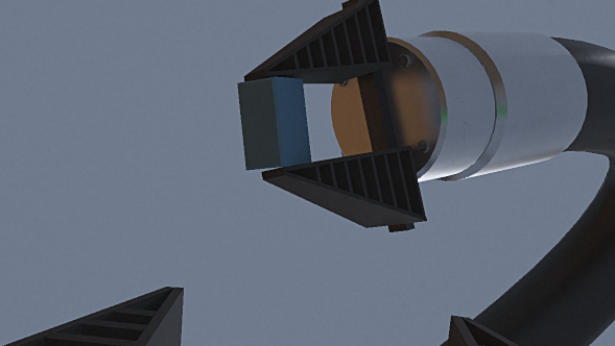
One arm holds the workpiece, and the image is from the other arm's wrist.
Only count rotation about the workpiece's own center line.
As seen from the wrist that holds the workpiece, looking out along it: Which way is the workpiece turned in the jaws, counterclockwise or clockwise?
Counterclockwise
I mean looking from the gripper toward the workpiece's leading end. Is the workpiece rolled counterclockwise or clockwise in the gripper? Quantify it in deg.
5° counterclockwise
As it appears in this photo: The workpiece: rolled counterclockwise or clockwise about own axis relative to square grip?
Clockwise
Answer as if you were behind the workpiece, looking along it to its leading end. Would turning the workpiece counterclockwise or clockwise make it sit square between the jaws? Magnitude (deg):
5° clockwise
